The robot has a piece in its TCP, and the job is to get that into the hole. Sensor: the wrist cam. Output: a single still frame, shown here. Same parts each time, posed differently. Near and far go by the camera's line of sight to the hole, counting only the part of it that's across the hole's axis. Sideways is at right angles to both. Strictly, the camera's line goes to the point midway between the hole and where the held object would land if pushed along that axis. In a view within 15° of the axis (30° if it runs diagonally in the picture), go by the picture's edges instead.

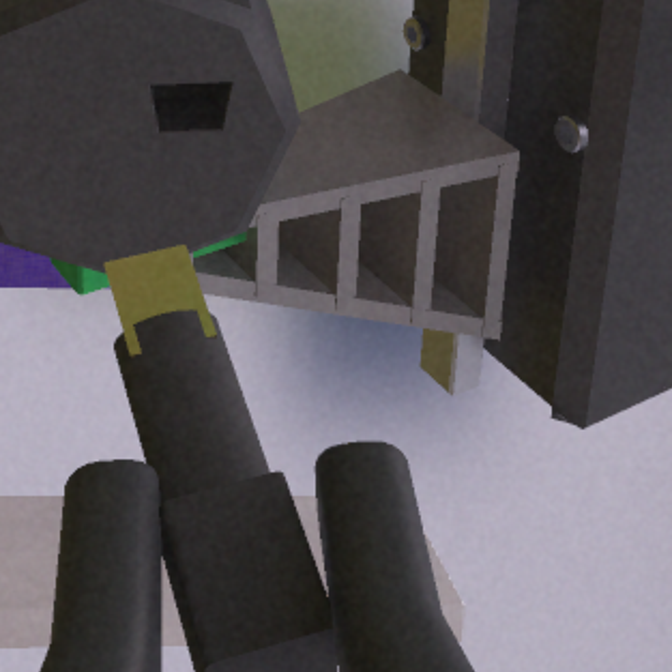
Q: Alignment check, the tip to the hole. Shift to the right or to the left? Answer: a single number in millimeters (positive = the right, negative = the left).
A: 6.2
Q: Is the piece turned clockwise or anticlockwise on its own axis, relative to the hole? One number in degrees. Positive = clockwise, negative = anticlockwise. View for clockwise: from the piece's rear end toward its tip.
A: -3.7
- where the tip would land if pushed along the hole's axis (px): [132, 112]

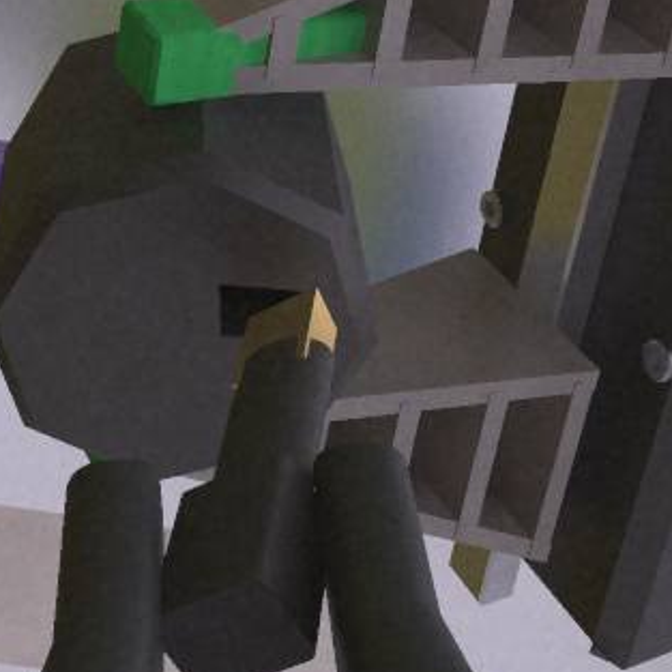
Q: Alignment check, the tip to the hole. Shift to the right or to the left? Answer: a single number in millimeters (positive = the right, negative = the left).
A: -3.3
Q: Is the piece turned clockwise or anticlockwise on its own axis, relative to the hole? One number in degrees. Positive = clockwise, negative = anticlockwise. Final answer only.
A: -40.6
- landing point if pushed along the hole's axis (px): [294, 297]

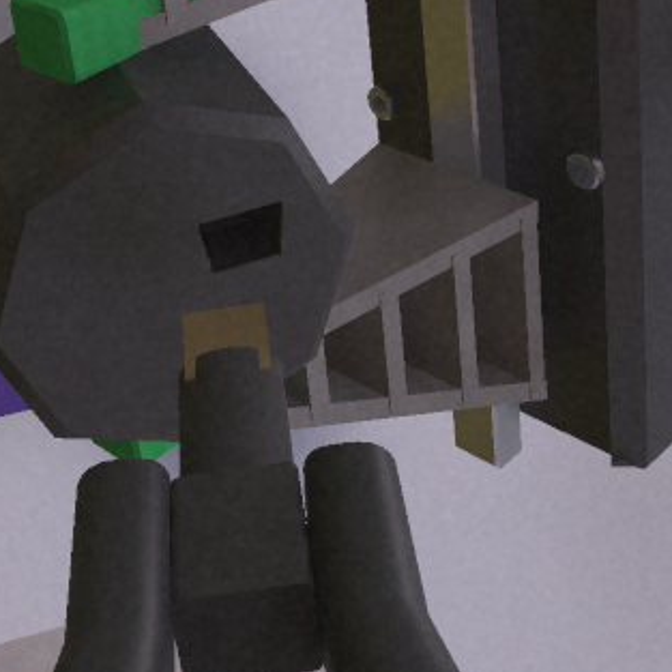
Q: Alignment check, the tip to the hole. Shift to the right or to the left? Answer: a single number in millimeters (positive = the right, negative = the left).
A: 5.8
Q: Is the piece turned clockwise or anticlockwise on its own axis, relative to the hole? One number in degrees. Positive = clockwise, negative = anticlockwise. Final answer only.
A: -0.8
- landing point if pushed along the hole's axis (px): [203, 289]

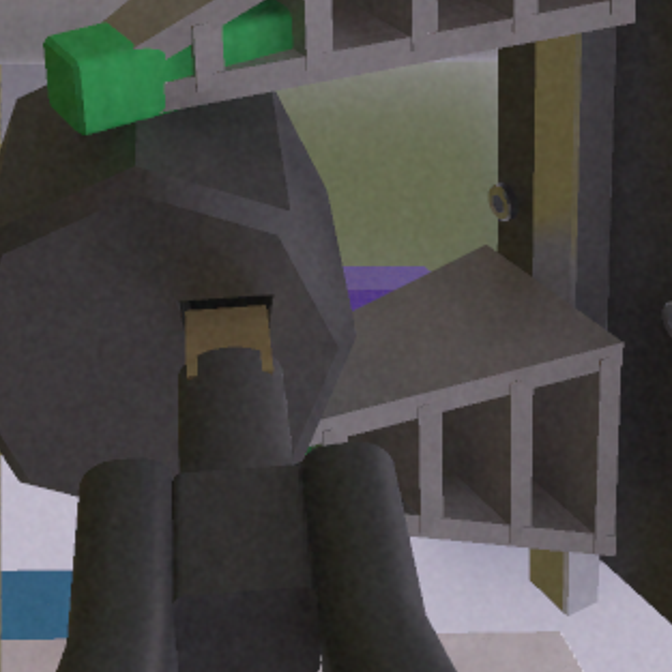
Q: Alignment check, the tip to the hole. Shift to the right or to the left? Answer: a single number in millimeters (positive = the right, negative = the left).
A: 0.0
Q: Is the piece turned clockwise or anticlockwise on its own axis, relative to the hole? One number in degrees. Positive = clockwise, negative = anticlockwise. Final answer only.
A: 0.0
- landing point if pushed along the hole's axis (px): [226, 325]

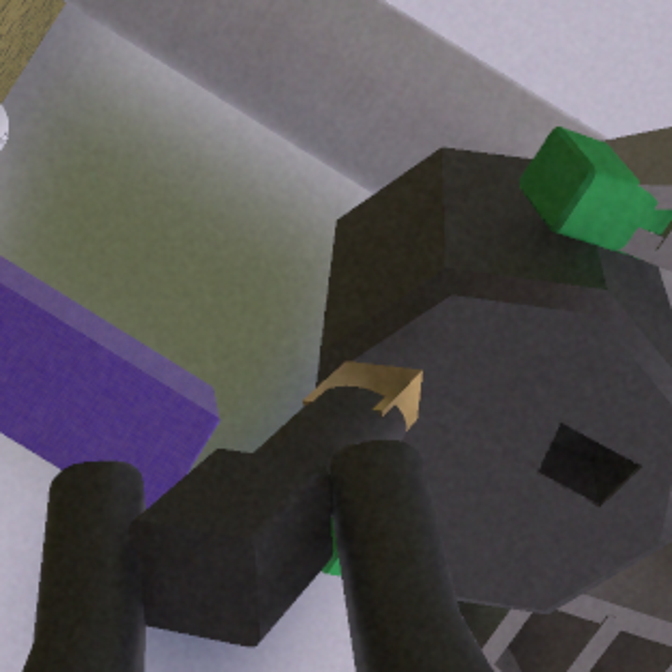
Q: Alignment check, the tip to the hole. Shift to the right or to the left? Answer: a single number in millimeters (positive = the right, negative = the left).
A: 17.8
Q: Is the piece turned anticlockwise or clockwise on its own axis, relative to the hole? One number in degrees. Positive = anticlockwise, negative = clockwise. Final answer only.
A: 34.2
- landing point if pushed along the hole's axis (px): [387, 365]

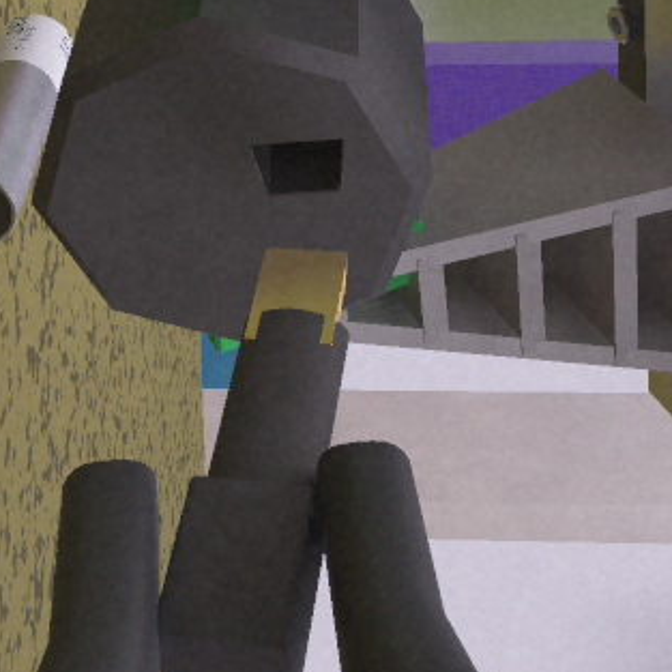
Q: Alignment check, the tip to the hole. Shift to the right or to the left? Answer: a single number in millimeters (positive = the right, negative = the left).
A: -1.4
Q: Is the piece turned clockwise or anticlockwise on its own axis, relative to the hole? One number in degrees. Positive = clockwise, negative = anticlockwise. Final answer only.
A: 0.4
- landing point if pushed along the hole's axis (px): [313, 208]

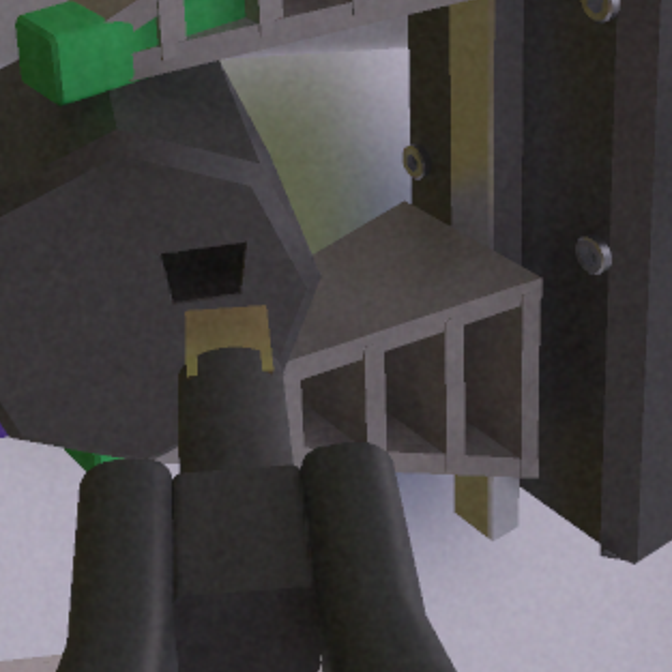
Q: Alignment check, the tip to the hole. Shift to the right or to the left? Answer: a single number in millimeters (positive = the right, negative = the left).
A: -0.6
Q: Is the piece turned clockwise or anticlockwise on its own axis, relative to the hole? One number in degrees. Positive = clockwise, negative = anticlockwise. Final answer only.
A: 0.0
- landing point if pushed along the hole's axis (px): [207, 261]

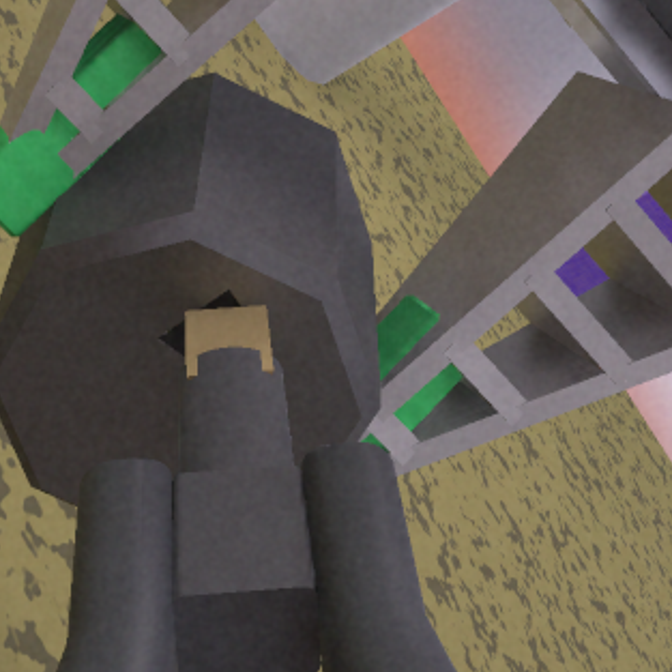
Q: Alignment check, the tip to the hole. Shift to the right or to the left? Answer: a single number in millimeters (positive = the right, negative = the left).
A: -1.2
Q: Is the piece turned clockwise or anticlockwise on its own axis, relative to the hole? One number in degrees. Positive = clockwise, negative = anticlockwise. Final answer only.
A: 37.0
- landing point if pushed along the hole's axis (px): [227, 325]
